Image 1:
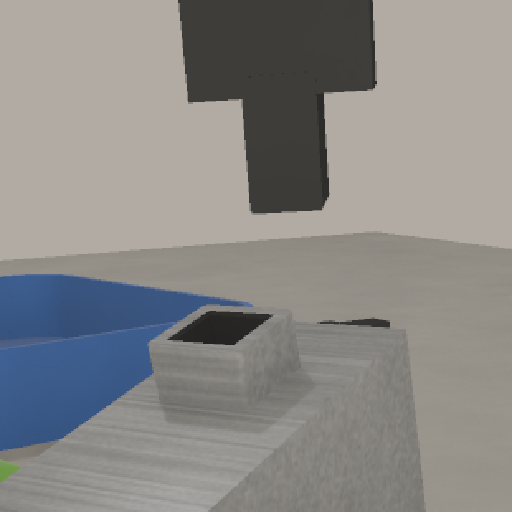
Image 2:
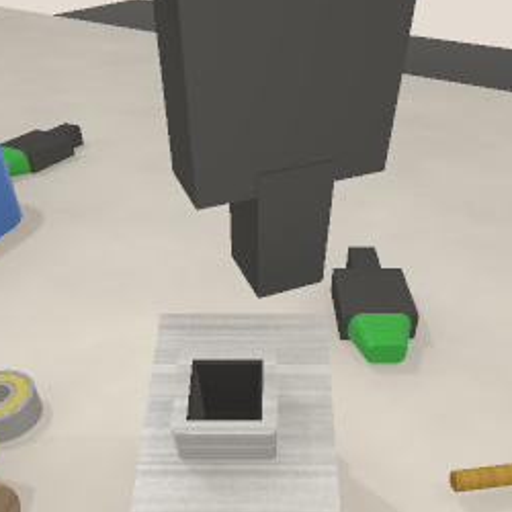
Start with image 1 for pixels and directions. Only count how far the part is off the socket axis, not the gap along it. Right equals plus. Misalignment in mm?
13.1 mm
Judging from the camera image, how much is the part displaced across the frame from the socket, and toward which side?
13.1 mm toward the right
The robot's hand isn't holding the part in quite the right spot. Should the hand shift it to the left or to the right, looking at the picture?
It should shift it to the left.
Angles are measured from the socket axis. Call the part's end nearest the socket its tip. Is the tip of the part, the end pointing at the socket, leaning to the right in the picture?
No
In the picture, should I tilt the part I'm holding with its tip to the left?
No
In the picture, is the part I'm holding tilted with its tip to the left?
Yes
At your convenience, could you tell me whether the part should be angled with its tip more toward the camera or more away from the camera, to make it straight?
Away
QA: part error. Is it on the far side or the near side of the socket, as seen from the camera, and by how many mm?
Far side, 5.3 mm
